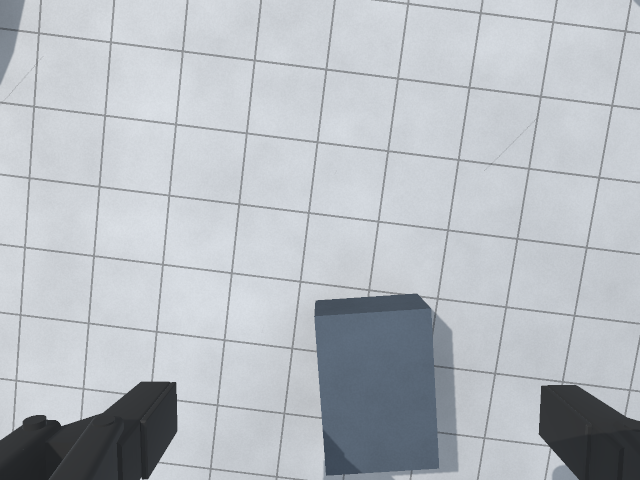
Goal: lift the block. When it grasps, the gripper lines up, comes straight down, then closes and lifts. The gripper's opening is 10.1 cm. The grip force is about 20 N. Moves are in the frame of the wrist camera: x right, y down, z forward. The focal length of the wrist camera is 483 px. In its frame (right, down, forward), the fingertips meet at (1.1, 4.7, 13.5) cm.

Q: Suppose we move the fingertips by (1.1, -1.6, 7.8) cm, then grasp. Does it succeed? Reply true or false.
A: true

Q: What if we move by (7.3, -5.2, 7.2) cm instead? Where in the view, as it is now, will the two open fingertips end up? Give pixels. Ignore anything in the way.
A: (396, 227) and (632, 228)
